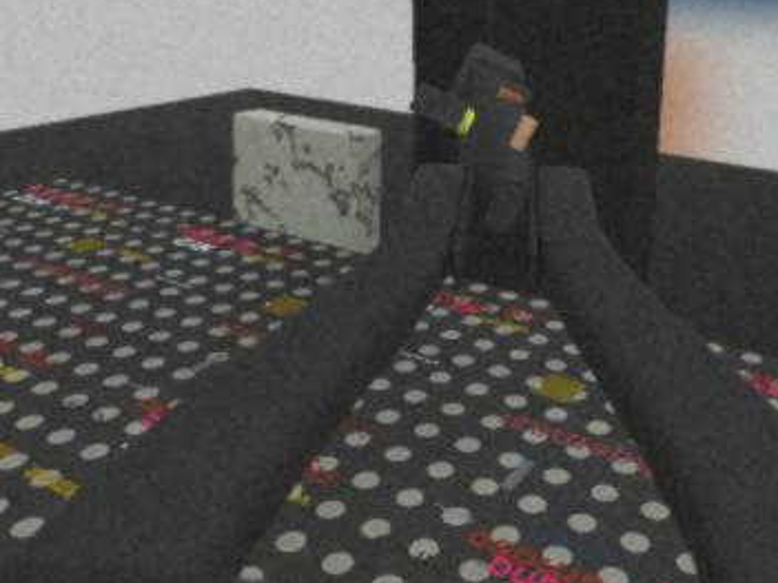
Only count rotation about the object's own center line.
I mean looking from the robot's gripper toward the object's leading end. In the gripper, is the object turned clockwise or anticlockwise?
Clockwise
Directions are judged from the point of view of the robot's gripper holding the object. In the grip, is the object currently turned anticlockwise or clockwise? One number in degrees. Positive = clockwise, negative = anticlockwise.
26
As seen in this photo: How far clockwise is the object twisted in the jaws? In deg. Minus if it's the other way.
26
